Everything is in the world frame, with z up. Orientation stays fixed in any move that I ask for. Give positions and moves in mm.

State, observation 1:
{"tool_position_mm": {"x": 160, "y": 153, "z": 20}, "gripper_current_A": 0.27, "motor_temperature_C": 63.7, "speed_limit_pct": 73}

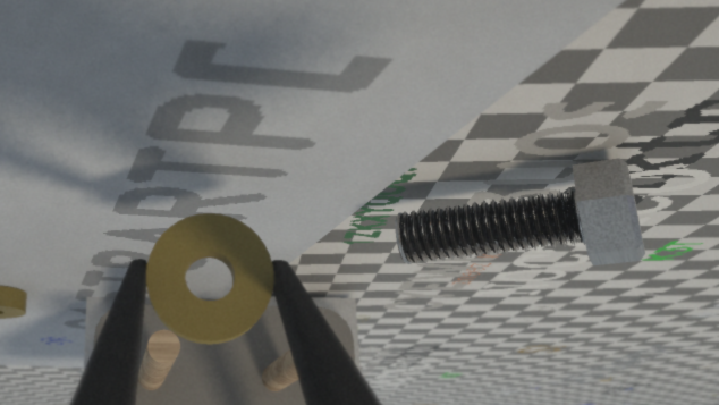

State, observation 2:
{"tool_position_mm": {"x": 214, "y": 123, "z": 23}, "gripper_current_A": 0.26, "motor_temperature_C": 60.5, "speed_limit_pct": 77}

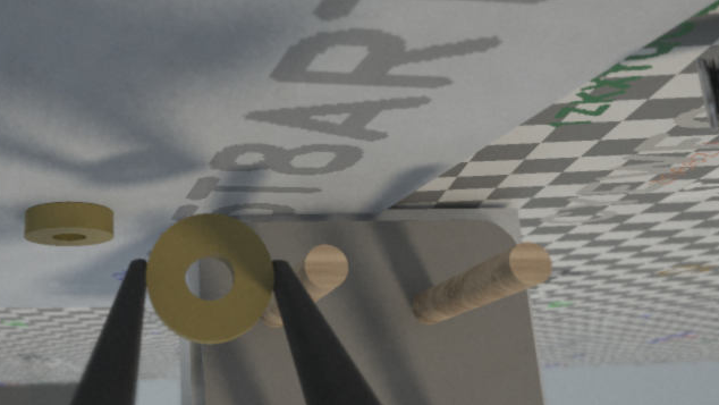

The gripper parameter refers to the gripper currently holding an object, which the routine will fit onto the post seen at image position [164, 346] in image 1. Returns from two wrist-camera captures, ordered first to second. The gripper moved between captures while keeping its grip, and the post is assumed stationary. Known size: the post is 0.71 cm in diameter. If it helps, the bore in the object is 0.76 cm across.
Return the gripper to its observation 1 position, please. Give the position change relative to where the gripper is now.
{"x": -54, "y": 30, "z": -3}
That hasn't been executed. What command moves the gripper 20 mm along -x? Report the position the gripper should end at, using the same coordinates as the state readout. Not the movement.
{"x": 194, "y": 123, "z": 23}
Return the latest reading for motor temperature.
60.5 C
